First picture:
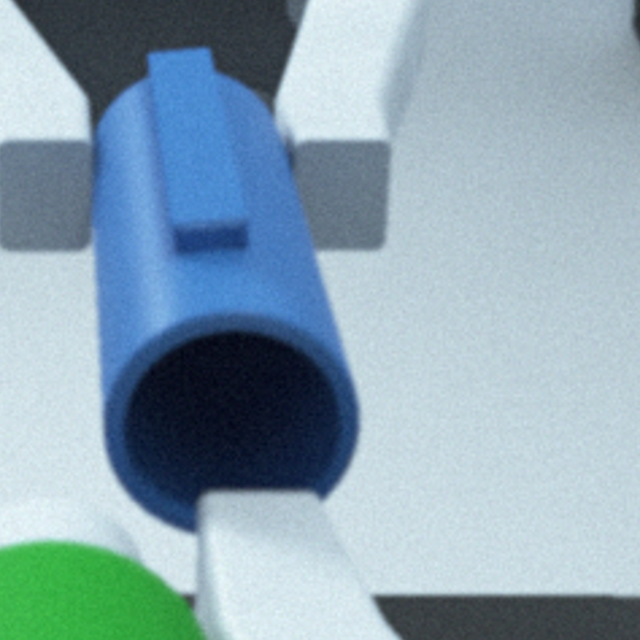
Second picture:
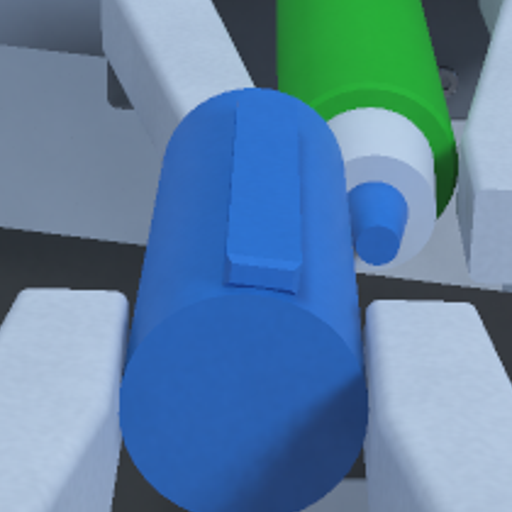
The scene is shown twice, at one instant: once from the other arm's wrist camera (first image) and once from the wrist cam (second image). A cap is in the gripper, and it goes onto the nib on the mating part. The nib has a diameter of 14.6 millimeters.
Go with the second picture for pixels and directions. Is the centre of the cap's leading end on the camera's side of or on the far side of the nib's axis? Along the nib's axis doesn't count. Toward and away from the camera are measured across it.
camera's side
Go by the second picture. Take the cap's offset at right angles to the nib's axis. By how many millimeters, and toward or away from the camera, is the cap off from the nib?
9 mm toward the camera.
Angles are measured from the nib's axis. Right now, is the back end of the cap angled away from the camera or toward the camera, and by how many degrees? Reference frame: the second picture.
Toward the camera, 3 degrees
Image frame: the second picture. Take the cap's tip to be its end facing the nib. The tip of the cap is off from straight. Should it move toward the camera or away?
toward
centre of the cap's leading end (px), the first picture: [231, 429]
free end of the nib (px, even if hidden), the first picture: [49, 530]
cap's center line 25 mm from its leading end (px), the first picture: [207, 287]
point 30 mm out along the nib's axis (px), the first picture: [48, 371]
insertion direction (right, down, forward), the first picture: [0.00, 0.36, -0.93]
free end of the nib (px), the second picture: [377, 245]
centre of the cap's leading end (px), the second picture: [253, 174]
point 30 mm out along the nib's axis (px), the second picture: [394, 386]
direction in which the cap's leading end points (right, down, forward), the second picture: [0.02, -0.31, 0.95]
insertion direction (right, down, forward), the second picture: [0.02, -0.37, 0.93]
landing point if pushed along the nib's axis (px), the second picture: [253, 172]
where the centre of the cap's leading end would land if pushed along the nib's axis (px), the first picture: [232, 433]
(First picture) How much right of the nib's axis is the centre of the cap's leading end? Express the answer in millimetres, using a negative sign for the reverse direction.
+13
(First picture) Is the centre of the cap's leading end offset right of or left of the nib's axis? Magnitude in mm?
right, 13 mm
